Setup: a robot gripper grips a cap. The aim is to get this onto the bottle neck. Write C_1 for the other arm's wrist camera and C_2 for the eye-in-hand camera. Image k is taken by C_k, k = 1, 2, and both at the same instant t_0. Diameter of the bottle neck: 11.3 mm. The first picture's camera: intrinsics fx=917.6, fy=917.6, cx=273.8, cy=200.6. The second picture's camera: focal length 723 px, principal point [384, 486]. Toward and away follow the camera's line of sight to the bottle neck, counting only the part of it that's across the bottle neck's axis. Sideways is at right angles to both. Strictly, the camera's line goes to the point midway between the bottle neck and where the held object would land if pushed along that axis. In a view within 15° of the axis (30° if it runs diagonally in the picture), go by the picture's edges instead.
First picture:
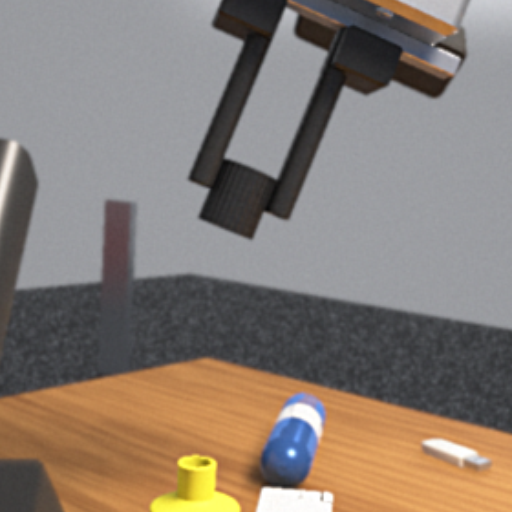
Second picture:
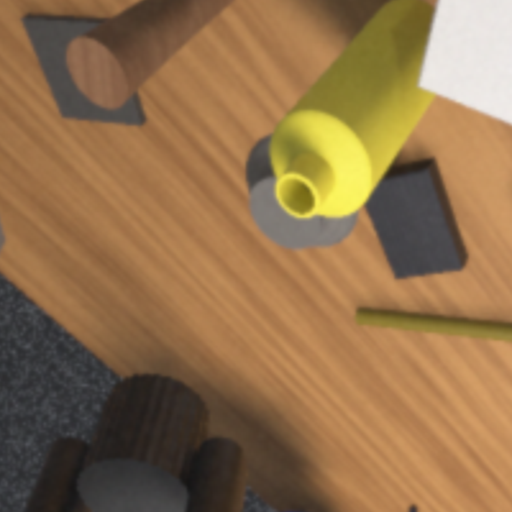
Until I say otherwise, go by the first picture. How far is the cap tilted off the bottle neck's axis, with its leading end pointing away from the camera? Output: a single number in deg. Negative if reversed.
-6

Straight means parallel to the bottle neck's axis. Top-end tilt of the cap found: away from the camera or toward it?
The top end is tilted 6° away from the camera.

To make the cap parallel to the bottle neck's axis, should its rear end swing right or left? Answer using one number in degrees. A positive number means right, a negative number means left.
-20

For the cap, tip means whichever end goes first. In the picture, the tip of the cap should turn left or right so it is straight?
right
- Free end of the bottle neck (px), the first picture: [196, 462]
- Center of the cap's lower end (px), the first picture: [224, 229]
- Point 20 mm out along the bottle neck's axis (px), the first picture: [200, 397]
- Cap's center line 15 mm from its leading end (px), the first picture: [243, 183]
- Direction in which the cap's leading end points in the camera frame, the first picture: [-0.38, 0.92, -0.06]
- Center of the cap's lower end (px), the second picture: [159, 411]
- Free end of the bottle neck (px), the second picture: [297, 196]
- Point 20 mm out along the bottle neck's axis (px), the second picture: [259, 244]
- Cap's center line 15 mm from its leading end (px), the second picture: [141, 474]
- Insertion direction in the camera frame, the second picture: [0.34, -0.75, 0.56]
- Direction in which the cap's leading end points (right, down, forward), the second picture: [0.00, -0.76, 0.65]
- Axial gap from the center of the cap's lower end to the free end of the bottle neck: 71.2 mm
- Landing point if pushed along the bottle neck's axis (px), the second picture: [316, 199]
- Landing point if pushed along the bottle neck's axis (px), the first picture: [213, 462]

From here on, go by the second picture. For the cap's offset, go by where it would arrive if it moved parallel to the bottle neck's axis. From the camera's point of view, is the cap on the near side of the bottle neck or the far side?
The near side.

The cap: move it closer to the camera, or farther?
Farther
